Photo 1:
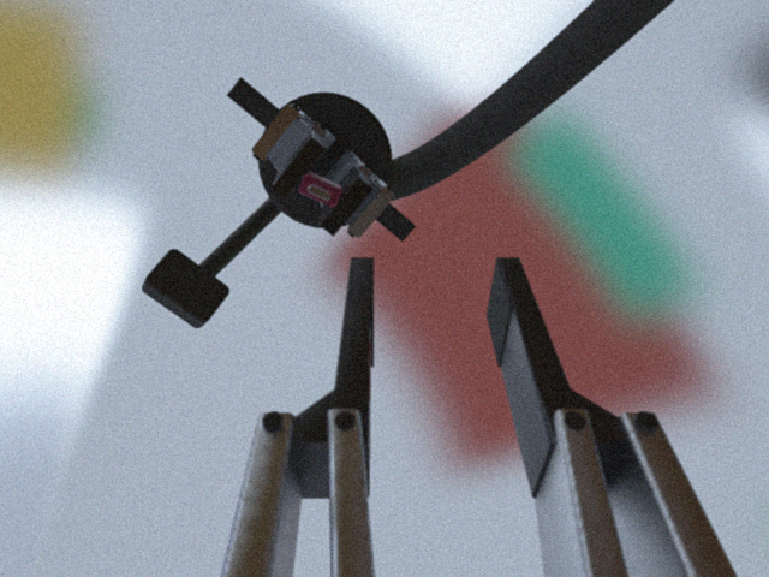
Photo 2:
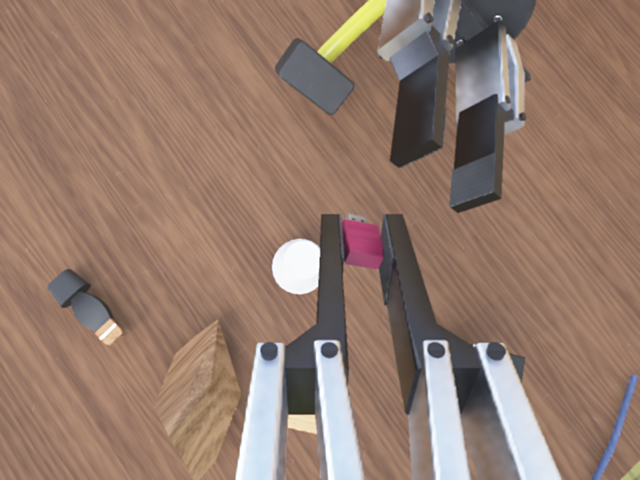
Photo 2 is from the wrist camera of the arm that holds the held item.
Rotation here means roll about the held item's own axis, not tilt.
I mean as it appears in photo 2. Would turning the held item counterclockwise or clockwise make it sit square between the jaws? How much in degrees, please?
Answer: Counterclockwise, 16°

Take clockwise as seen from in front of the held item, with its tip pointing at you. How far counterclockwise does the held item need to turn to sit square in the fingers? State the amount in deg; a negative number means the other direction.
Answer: -16

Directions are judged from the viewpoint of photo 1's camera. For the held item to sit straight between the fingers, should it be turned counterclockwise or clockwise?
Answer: Clockwise

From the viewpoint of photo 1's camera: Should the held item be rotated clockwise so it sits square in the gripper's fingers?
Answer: Yes

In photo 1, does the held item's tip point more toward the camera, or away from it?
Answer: Toward
